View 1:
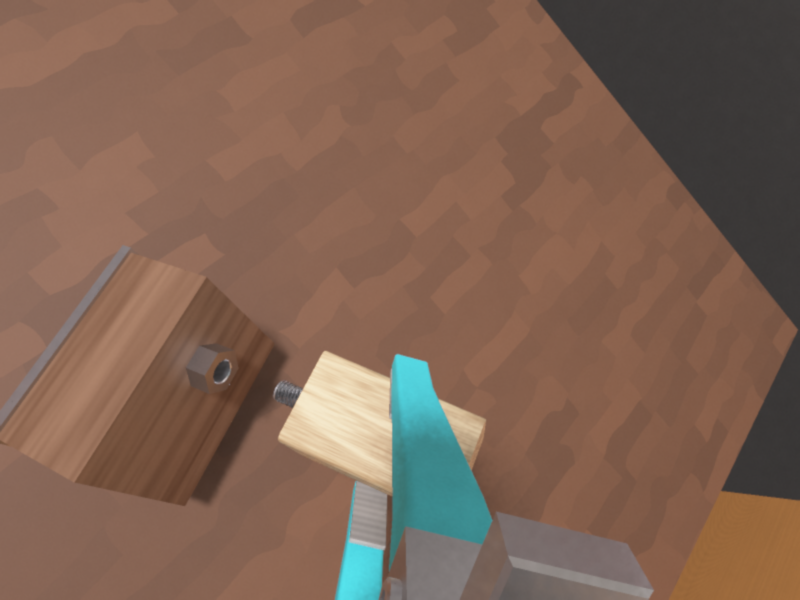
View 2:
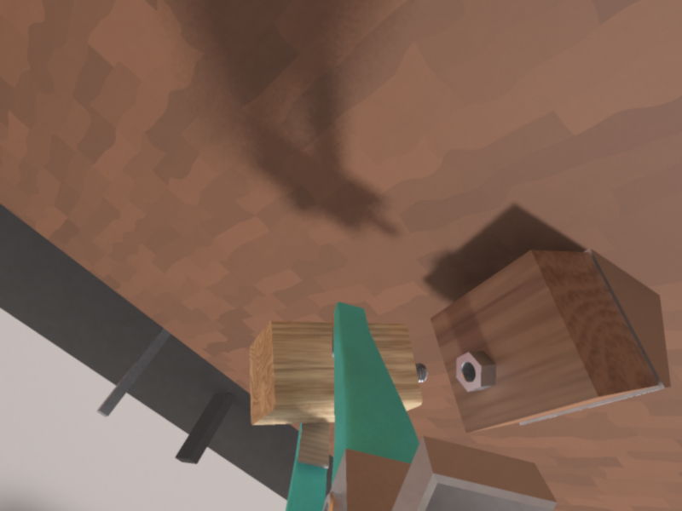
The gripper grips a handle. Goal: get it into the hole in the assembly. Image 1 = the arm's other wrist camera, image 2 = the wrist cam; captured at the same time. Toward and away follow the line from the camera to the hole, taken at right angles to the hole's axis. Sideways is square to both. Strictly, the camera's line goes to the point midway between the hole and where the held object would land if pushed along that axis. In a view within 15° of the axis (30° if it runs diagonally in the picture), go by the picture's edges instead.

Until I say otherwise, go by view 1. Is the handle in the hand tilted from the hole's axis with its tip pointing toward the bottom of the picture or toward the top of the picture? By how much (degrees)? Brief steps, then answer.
Tip at (279, 390)
30 mm back along its center line: (353, 422)
If it were straight, that would be at (352, 419)
The difference has a component of 3.1 px toward the bottom of the picture
At about 3.06 px/mm, that's 3.1 / 3.06 = 1.0 mm
Its back end leans asin(1.0 / 30) = 2° that way, so its tip points toward the top of the picture
Final answer: Up, 2°
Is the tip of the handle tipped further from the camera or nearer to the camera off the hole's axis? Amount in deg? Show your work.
If it were straight, the handle would be seen about 61° from end-on
It's seen about 65° from end-on
Its back end leans 65 - 61 = 4° further from the camera, so its tip points nearer to the camera
Final answer: Nearer, 4°
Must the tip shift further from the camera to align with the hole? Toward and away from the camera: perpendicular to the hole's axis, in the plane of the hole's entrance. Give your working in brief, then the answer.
View 1: tip at (279, 390), hole at (222, 371)
View 2: tip at (422, 372), hole at (468, 371)
Let g be the gap along the axis, d the offset away from view 1's camera, and s the offset downward in view 1
s ≈ -1.5 mm
In view 1 it looks 20.5 mm out along the axis: 0.81 g + 0.58 d = 20.5
In view 2 it looks -2.1 mm across the axis (down is positive): -0.94 d - 0.33 s = -2.1
Solving: g = 23.3 mm, d = 2.8 mm
Final answer: No
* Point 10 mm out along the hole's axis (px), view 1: (244, 380)
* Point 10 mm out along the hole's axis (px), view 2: (450, 374)
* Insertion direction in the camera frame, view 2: [0.90, 0.02, 0.44]
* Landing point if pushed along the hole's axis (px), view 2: (463, 367)
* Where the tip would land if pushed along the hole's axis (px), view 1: (228, 369)
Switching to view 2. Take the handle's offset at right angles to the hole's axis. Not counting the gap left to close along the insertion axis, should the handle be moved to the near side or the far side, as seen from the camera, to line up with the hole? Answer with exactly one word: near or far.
near
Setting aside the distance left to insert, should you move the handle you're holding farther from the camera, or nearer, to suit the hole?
Nearer
